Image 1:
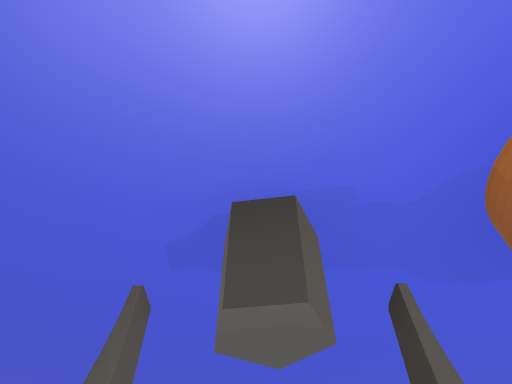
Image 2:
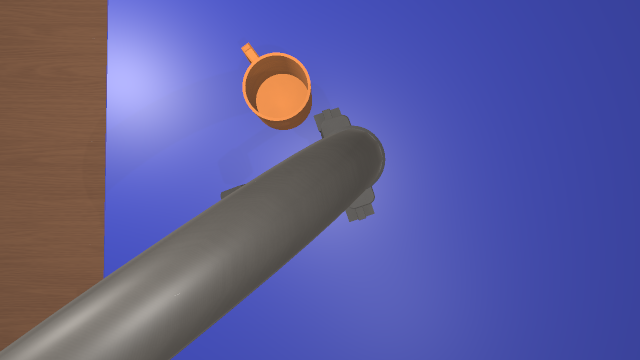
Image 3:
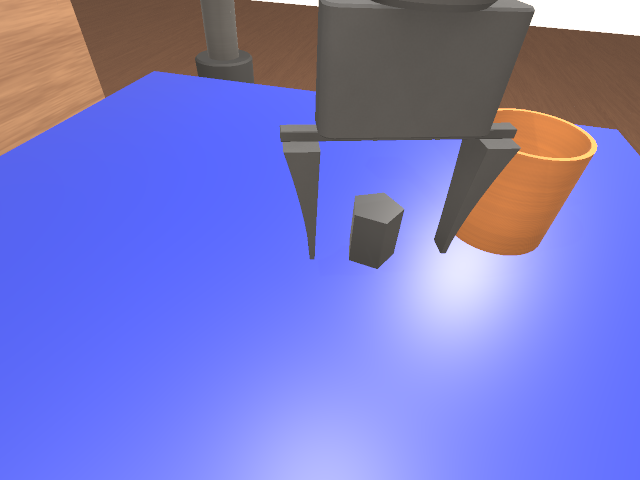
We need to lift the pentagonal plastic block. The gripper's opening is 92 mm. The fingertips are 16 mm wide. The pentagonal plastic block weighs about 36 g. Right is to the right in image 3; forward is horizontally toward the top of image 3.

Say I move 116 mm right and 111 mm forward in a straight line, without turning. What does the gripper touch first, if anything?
The mug
